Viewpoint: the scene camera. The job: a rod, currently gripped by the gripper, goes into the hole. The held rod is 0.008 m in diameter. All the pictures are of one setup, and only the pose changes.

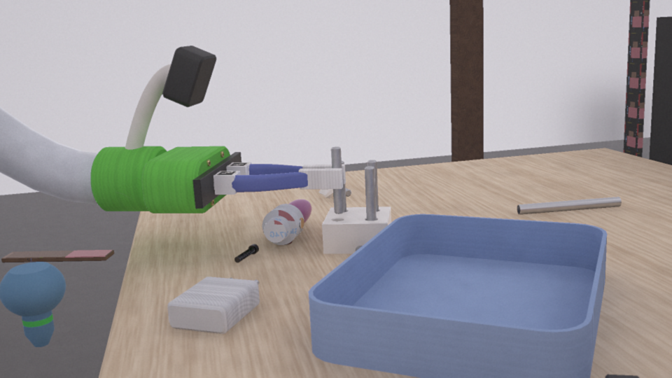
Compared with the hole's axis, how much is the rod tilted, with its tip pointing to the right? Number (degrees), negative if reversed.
0
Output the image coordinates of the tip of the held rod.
(339, 213)
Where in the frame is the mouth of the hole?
(338, 219)
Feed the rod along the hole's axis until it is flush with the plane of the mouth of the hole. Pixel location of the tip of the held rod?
(339, 219)

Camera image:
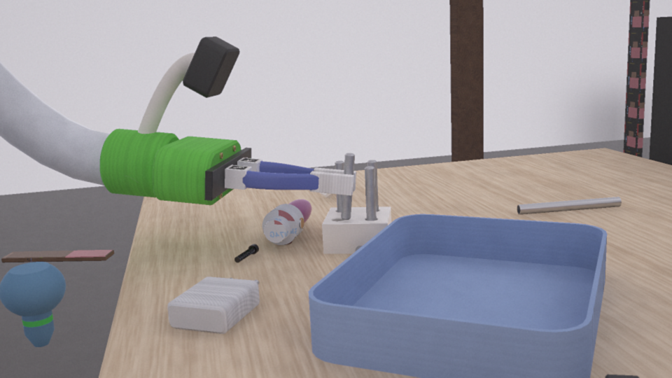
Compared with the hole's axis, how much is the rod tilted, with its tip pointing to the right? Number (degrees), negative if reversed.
-6
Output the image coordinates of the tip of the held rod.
(345, 218)
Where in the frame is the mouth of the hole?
(338, 219)
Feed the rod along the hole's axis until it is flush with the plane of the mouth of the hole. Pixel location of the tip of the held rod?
(345, 219)

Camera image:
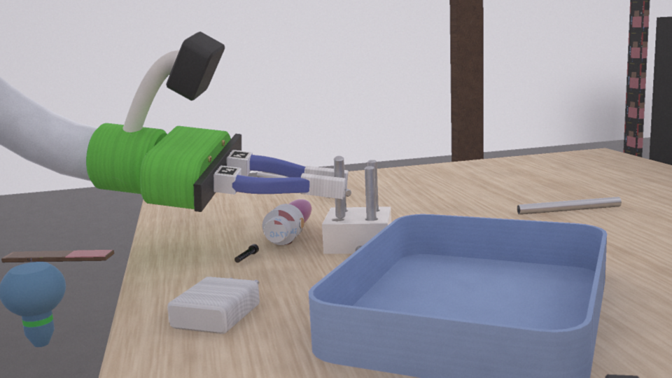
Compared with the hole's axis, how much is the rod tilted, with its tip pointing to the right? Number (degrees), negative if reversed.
-1
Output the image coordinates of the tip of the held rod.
(340, 216)
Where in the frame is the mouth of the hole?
(338, 219)
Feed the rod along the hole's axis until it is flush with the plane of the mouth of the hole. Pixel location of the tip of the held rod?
(340, 219)

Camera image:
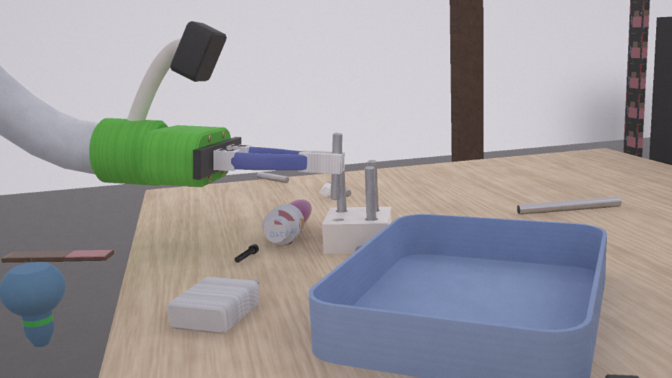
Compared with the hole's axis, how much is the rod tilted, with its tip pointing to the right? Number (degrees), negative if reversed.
-5
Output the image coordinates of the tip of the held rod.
(335, 199)
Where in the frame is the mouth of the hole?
(338, 219)
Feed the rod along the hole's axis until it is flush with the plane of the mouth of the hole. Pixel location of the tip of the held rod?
(336, 218)

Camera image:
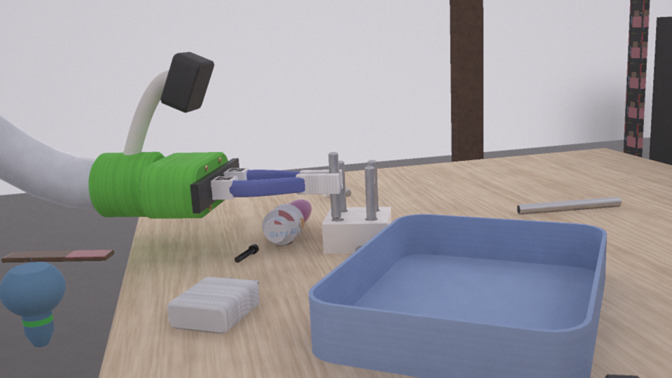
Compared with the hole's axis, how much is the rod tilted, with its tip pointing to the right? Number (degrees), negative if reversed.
0
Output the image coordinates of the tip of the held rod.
(336, 217)
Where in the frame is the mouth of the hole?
(338, 219)
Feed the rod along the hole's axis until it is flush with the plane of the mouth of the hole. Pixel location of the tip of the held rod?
(336, 219)

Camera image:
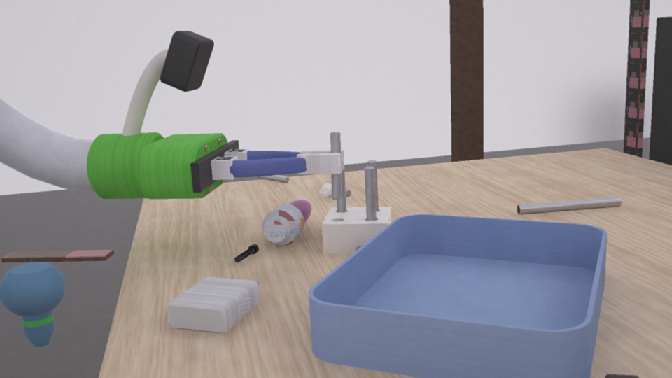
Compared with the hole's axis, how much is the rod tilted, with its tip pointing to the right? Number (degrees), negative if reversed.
-2
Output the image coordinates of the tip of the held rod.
(336, 199)
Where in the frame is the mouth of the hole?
(338, 219)
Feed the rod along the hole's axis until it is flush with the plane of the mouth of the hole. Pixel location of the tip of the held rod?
(337, 220)

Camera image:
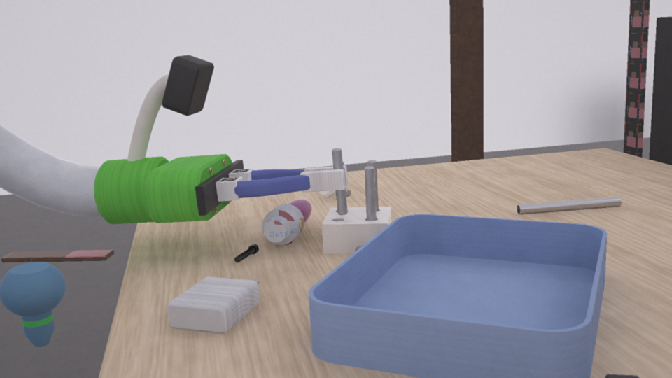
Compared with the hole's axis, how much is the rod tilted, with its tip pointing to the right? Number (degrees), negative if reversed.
3
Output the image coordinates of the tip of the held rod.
(343, 214)
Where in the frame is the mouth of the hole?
(338, 219)
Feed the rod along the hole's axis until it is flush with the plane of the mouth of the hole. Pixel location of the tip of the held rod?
(343, 219)

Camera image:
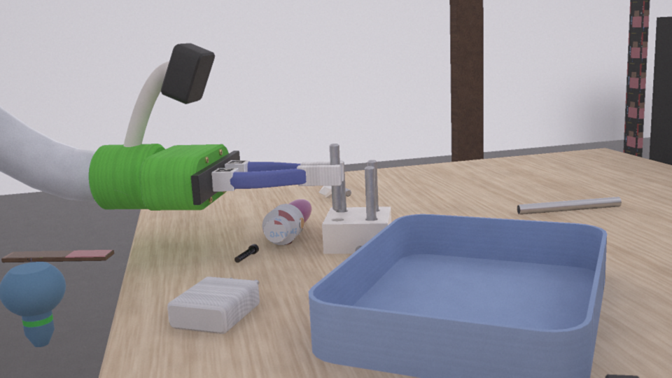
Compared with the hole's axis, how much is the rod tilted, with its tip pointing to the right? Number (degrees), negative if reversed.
0
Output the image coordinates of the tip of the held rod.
(337, 209)
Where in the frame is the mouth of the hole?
(338, 219)
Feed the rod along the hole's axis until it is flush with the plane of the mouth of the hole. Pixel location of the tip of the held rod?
(338, 219)
